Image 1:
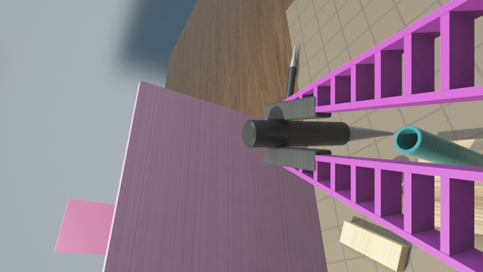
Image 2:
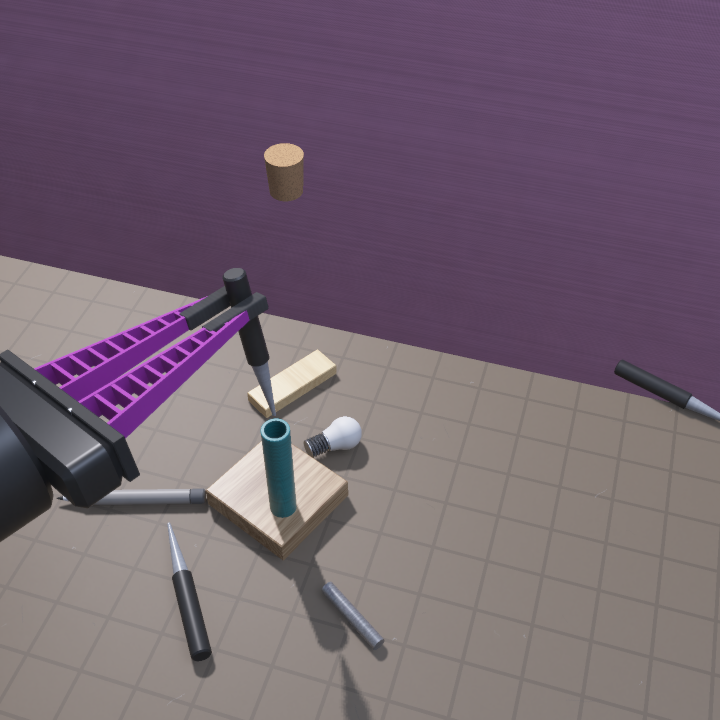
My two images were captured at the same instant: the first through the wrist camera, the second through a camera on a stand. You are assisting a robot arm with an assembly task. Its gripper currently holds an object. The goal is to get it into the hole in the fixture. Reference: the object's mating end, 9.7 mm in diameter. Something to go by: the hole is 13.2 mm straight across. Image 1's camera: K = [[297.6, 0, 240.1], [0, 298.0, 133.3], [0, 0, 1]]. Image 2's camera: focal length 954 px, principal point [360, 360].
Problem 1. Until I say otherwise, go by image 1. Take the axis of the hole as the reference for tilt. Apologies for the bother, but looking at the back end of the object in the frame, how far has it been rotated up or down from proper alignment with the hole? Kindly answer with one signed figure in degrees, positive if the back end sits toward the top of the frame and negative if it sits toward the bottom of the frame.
-13.2°

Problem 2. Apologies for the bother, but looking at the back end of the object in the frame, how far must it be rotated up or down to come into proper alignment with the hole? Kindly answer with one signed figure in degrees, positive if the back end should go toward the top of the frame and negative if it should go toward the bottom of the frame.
+13.2°
